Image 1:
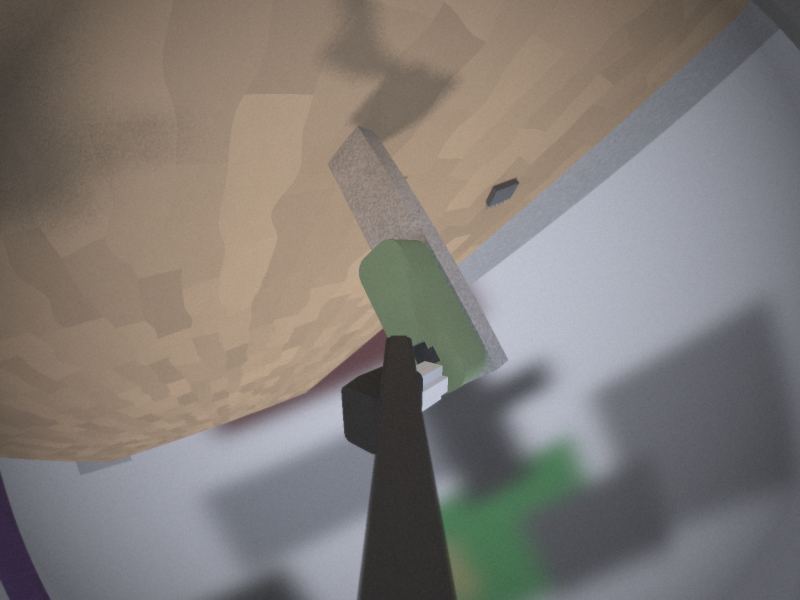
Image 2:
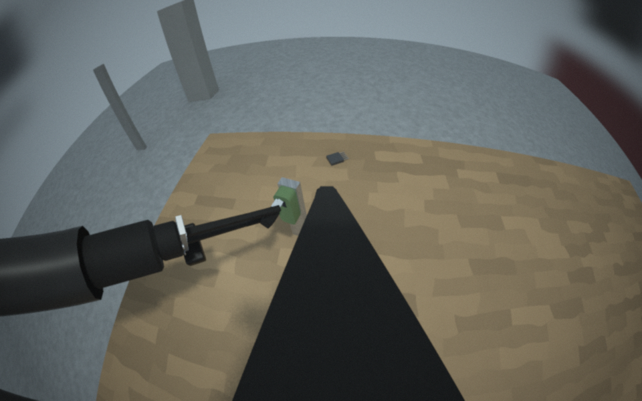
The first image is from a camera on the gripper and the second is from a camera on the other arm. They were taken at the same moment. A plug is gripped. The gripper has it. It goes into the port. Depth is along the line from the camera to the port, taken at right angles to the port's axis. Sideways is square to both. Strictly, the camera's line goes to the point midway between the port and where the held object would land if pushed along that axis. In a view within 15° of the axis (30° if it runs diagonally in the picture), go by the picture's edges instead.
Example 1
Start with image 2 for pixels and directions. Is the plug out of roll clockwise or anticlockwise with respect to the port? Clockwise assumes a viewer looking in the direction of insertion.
Clockwise
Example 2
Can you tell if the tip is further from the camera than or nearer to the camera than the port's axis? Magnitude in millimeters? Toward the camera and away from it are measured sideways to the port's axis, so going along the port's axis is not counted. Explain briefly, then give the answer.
Image 2: tip at (279, 201), port at (283, 204)
Image 1: tip at (433, 379), port at (424, 359)
Let g be the gap along the axis, d the offset away from image 2's camera, and s the offset to the right in image 2
s ≈ -5.4 mm
In image 2 it looks 0.3 mm out along the axis: 0.88 g + 0.48 d = 0.3
In image 1 it looks 7.2 mm across the axis (down is positive): -0.89 d - 0.46 s = 7.2
Solving: g = 3.2 mm, d = -5.3 mm
=> Nearer, 5.3 mm
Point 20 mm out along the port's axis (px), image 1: (384, 378)
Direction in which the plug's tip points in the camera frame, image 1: [0.63, -0.13, 0.76]
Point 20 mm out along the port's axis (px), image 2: (275, 216)
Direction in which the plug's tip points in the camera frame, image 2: [0.37, -0.74, 0.56]
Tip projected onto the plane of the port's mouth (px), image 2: (280, 199)
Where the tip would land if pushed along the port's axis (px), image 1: (438, 376)
